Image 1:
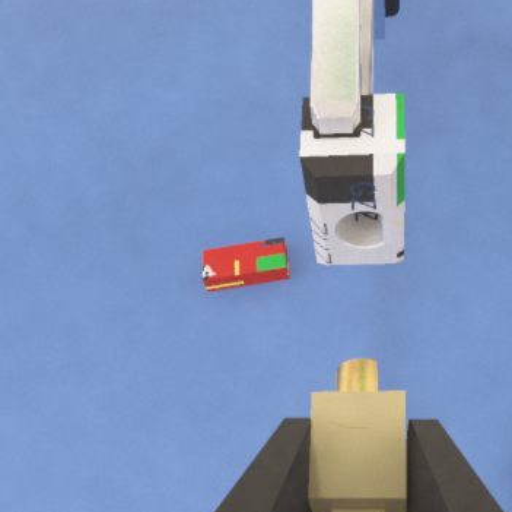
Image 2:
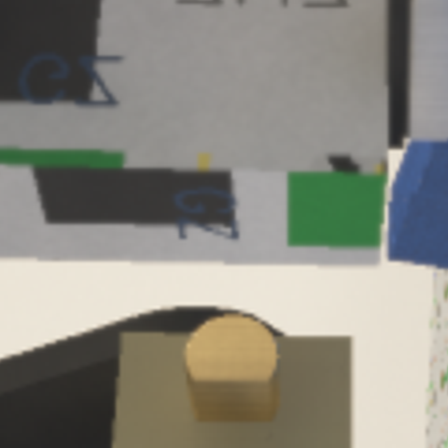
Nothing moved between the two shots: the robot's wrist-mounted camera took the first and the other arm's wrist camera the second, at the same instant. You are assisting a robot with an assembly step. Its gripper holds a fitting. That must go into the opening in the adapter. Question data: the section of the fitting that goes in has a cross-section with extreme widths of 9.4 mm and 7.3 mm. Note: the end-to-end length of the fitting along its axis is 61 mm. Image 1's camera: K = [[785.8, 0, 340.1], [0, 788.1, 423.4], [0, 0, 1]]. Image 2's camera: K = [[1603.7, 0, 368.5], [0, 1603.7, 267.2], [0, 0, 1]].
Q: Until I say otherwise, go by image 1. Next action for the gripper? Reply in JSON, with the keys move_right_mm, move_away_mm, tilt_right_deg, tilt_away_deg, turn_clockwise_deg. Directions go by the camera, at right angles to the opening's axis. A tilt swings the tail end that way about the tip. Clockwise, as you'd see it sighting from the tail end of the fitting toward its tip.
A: {"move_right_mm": 0.2, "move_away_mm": -0.4, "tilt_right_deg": 0, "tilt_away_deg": 0, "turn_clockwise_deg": 0}

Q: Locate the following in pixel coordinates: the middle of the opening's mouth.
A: [364, 230]

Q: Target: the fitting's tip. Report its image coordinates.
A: [362, 370]

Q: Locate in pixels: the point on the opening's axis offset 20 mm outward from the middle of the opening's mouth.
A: [364, 321]

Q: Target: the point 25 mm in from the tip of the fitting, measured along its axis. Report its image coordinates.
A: [360, 506]

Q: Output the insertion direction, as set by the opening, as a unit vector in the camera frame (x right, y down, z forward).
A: [0.02, -0.92, 0.40]

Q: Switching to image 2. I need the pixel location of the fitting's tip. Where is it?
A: [231, 355]

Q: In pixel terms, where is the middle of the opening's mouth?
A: [215, 197]

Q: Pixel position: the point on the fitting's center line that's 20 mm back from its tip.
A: [238, 436]

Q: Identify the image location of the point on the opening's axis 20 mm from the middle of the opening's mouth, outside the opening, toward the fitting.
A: [224, 311]

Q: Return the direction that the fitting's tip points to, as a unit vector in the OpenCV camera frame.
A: [0.04, -0.49, -0.87]

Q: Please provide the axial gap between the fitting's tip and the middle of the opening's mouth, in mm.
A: 30 mm

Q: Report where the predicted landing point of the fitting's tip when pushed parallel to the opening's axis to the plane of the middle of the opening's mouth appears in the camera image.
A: [219, 194]

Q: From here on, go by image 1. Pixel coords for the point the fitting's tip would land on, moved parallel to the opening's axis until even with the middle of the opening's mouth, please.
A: [363, 231]
